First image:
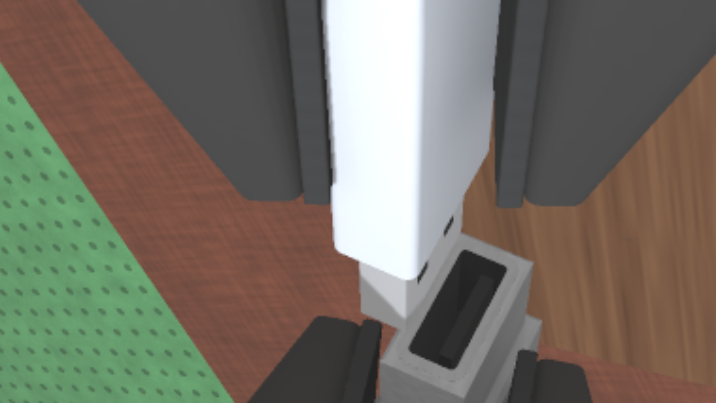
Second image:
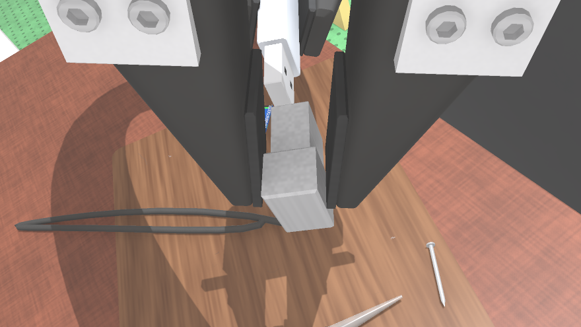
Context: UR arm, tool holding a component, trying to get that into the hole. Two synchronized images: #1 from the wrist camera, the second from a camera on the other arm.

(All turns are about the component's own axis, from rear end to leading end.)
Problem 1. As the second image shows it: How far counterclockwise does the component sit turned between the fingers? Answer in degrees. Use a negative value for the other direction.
25.2
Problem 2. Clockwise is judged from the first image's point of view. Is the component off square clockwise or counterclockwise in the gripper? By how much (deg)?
clockwise, 25.2°
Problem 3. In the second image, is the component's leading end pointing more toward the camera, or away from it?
toward
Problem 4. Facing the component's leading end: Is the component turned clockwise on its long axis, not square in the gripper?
no
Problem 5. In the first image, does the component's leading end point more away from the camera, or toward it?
away
